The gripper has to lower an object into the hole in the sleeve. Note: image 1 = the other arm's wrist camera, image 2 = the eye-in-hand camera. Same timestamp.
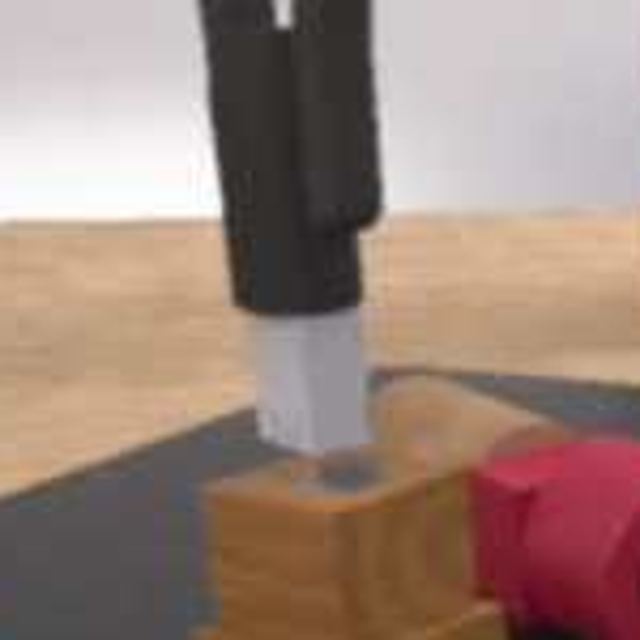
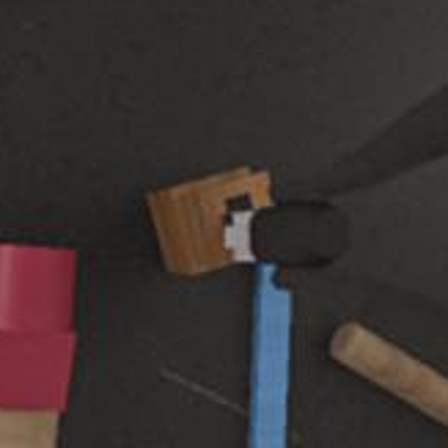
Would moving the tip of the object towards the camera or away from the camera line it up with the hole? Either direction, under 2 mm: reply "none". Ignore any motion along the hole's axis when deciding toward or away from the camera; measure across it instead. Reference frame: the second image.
none
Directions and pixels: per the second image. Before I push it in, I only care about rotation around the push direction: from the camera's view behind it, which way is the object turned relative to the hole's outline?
Clockwise
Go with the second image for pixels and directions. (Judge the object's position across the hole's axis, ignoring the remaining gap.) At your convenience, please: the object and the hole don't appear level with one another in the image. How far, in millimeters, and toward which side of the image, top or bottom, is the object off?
Toward the bottom, 4 mm
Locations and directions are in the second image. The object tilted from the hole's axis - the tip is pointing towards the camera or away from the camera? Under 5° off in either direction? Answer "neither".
neither
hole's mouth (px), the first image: [334, 477]
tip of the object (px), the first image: [315, 442]
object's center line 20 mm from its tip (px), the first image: [294, 257]
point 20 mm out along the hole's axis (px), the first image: [315, 291]
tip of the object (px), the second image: [245, 236]
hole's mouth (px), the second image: [243, 218]
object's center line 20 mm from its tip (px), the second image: [280, 235]
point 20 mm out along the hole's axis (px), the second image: [276, 216]
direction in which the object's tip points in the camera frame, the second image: [-0.24, -0.01, 0.97]
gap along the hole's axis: 3 mm
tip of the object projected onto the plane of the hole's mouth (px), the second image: [241, 236]
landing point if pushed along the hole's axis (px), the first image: [318, 468]
